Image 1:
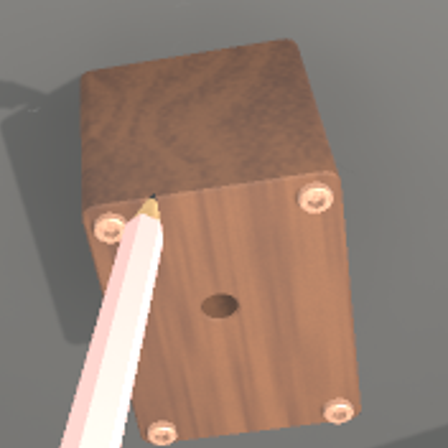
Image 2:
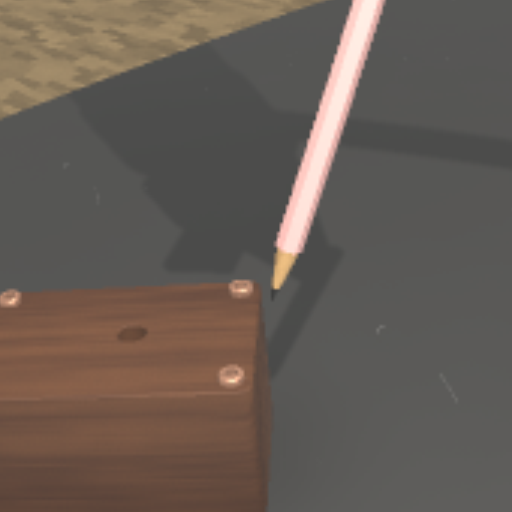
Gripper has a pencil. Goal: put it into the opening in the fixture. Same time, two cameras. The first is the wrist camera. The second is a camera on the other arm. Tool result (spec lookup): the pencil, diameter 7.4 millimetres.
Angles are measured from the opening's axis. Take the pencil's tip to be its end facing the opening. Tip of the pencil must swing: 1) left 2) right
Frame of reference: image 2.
2
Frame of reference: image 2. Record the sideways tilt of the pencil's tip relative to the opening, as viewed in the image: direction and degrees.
Left, 21.4°
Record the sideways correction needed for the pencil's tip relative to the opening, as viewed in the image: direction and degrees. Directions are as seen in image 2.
Right, 21.4°
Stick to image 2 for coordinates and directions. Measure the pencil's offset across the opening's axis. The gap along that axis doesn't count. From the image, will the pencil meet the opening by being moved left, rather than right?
Yes
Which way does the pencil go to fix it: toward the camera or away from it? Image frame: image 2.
Toward the camera, 2.3 mm.
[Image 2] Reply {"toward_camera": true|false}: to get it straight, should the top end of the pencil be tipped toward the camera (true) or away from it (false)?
{"toward_camera": true}
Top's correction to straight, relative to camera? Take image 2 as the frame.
3.3° toward the camera.
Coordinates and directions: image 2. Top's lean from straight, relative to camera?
3.3° away from the camera.
